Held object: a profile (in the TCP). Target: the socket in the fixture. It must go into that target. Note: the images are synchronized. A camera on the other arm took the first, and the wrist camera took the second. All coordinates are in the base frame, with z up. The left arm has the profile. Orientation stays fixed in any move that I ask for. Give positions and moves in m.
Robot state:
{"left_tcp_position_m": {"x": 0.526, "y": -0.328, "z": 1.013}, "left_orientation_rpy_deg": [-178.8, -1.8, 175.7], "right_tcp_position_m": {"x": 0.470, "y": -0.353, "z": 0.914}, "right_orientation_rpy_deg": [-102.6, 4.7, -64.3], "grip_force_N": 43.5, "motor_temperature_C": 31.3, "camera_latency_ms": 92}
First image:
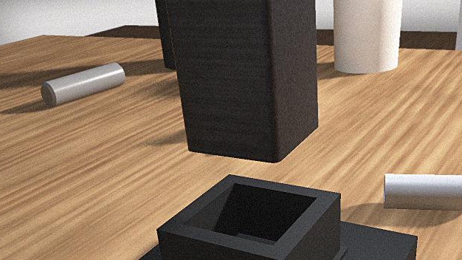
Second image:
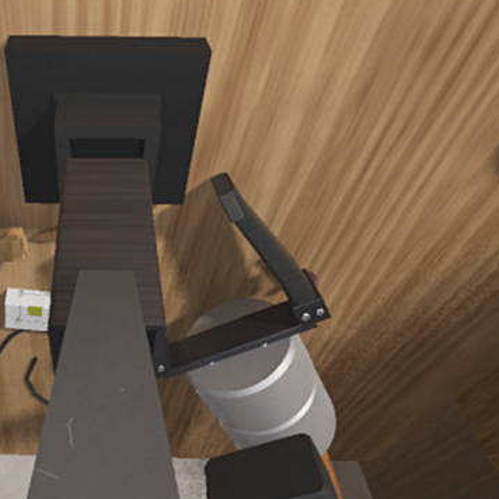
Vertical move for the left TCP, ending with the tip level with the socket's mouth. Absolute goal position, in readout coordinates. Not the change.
{"x": 0.526, "y": -0.328, "z": 0.992}
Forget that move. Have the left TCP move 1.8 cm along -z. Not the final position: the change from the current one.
{"x": 0.000, "y": 0.000, "z": -0.018}
